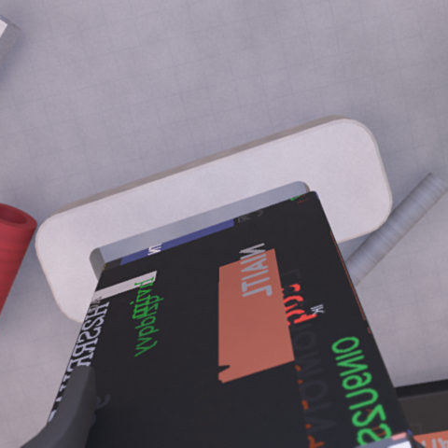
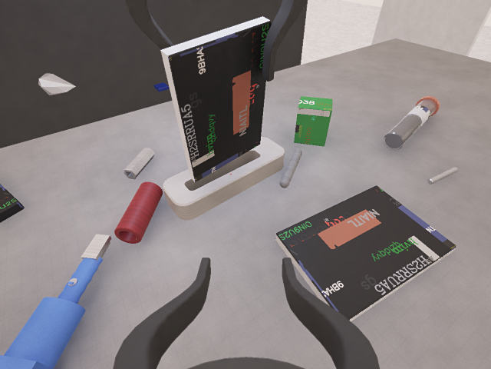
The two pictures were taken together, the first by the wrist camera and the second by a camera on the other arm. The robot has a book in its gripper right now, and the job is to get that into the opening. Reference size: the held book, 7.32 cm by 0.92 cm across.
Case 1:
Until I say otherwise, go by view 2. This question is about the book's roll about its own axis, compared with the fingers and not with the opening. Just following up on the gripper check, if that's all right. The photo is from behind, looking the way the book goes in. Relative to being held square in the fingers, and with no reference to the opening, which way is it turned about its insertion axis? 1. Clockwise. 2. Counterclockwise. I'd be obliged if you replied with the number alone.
2
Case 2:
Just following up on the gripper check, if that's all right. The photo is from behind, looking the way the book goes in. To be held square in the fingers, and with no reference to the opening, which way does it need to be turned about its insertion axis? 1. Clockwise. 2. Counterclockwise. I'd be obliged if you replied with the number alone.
1
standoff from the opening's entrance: 8.9 mm
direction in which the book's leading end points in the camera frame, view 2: [-0.02, 0.61, 0.80]
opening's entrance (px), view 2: (224, 168)
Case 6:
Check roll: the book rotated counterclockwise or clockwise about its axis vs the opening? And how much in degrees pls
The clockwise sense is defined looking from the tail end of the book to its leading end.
counterclockwise, 2°
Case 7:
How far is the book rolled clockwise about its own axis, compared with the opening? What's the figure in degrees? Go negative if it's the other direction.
-2
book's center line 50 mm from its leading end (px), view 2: (224, 114)
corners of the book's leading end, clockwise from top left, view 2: (190, 176), (254, 140), (259, 144), (195, 182)
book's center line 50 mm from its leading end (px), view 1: (209, 324)
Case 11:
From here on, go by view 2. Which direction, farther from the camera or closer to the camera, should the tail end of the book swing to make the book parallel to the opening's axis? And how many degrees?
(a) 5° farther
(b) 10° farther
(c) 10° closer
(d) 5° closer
b
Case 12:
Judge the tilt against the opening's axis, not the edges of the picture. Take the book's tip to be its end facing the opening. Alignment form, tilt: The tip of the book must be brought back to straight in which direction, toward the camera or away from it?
The tip must be brought back 10° toward the camera.
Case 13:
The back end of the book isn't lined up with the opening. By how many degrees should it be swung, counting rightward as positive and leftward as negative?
-2°
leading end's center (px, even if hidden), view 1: (212, 238)
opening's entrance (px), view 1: (202, 234)
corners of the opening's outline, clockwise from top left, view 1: (85, 251), (306, 177), (318, 217), (100, 289)
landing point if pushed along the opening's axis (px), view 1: (212, 231)
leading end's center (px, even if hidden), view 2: (227, 159)
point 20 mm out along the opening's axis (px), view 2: (222, 151)
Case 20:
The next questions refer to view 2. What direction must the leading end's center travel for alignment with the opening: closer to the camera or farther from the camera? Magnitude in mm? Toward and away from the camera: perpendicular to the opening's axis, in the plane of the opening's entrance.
closer, 1.7 mm
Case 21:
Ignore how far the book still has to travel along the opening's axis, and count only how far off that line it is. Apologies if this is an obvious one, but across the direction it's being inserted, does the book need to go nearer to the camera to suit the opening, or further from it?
nearer
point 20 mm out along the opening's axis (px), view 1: (200, 251)
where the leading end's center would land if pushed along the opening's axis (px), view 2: (227, 167)
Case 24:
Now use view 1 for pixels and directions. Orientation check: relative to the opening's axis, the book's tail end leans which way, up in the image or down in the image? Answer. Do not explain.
down
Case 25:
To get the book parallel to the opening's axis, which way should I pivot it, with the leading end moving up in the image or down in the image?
down
